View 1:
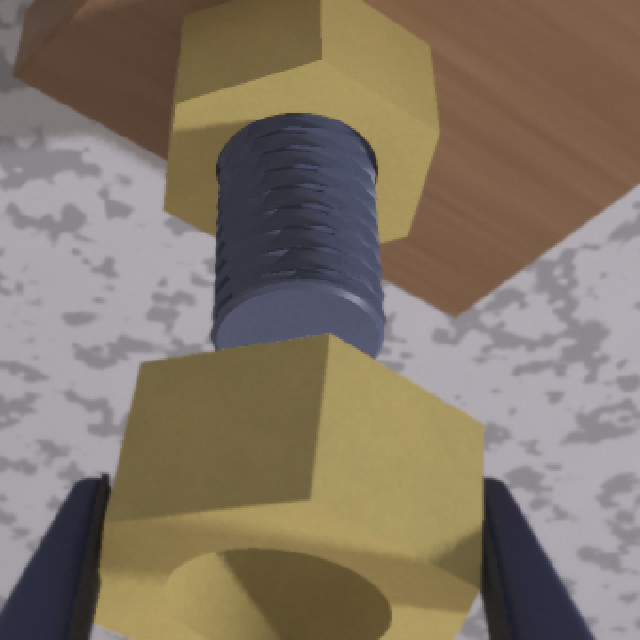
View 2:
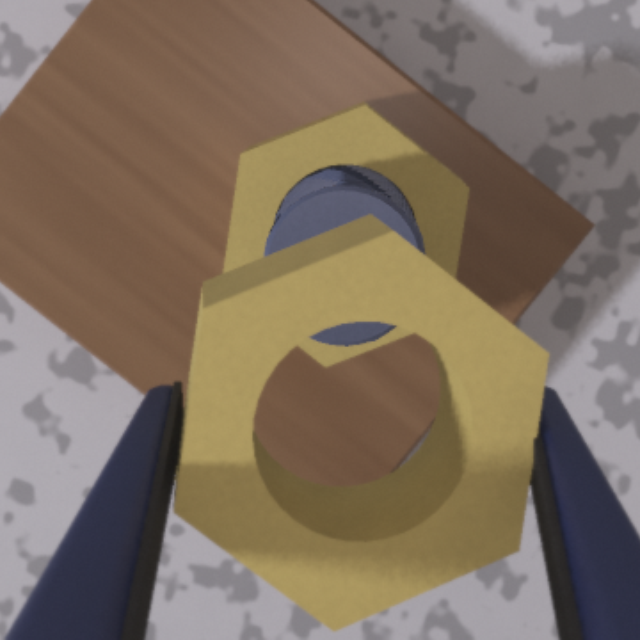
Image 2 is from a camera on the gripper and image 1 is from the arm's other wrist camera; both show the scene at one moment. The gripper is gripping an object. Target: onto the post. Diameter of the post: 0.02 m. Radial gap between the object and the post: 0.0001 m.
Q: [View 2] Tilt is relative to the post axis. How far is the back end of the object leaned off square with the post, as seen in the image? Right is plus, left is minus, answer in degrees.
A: 6°
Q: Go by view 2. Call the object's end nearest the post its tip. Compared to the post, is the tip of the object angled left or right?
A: Left.
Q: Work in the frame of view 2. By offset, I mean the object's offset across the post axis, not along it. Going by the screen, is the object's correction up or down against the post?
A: The correction is up on the screen.
